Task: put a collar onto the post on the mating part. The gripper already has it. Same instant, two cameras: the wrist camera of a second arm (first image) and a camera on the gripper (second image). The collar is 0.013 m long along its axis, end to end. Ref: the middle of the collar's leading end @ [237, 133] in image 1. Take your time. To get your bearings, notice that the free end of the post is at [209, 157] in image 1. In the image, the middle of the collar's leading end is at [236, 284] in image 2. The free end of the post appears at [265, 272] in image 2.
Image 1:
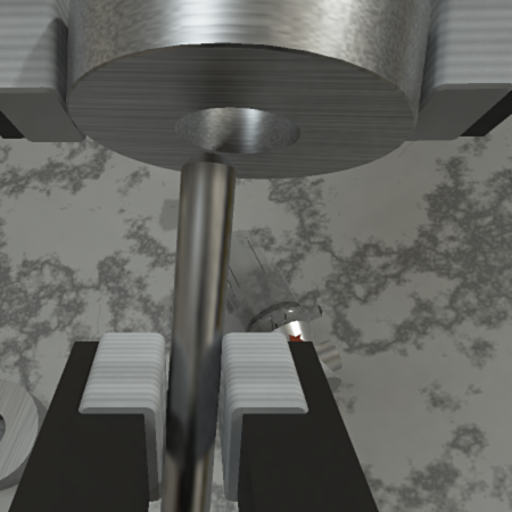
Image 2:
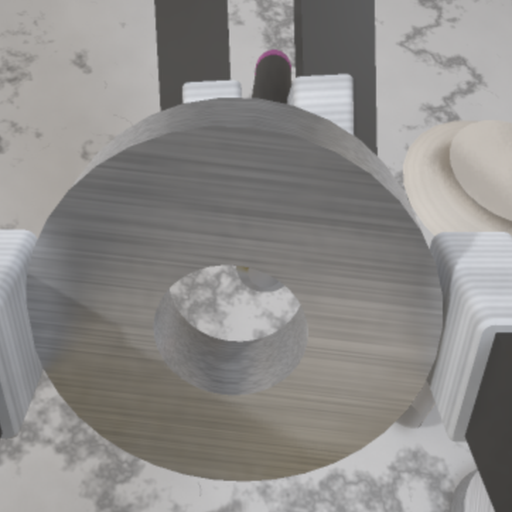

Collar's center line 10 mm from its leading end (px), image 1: [242, 63]
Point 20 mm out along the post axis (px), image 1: [219, 17]
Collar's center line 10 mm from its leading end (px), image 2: [231, 321]
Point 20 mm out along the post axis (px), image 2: [262, 348]
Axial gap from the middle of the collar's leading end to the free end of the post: 3.8 mm
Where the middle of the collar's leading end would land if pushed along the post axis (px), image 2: [237, 272]
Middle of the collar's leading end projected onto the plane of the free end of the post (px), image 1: [235, 159]
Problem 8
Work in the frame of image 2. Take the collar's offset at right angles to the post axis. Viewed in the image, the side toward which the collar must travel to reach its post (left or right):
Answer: Right
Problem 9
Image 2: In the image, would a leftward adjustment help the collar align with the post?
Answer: No
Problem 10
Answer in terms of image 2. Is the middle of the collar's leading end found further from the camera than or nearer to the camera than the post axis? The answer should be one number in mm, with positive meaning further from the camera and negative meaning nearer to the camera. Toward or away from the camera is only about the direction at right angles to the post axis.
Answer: 0.3
